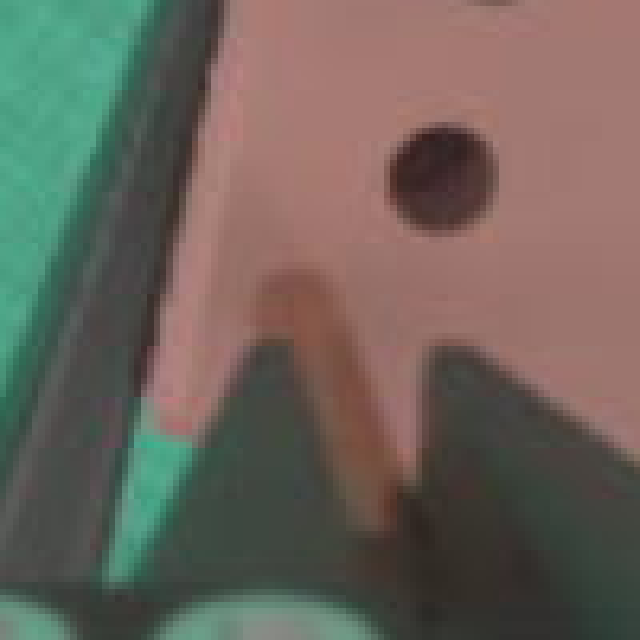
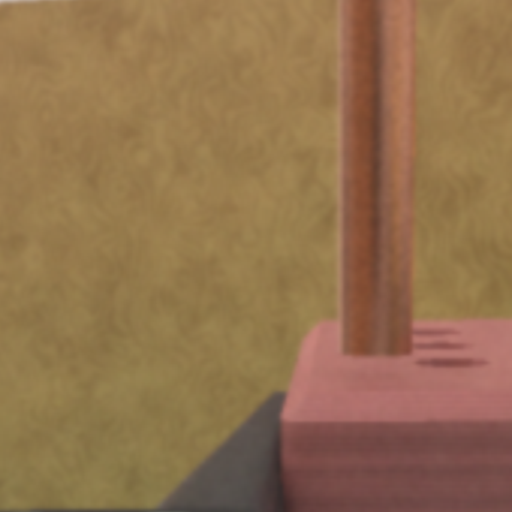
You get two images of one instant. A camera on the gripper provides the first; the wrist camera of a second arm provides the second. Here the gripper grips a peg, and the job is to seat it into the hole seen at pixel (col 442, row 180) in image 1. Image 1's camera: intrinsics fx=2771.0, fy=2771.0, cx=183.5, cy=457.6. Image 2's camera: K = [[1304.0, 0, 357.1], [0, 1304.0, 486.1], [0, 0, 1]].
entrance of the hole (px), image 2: (451, 362)
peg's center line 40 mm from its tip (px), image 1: (357, 521)
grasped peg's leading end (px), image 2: (375, 352)
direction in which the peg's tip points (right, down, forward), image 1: [-0.03, -0.30, 0.95]
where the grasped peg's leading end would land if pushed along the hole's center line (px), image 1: (295, 308)
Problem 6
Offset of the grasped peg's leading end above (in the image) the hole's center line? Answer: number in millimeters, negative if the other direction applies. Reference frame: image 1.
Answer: -8.2
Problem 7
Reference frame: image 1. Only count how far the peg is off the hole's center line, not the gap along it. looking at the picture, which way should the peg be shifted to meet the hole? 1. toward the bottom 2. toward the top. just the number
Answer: 2
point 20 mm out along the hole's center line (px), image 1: (483, 249)
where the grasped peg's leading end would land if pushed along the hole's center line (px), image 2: (376, 377)
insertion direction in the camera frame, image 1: [-0.03, -0.29, 0.96]
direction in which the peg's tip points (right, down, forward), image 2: [0.00, 0.98, 0.22]
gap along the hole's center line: 2.1 mm
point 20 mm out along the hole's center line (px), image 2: (453, 142)
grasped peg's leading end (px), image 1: (297, 316)
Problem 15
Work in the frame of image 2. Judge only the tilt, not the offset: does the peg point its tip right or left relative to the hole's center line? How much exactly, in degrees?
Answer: left, 1°
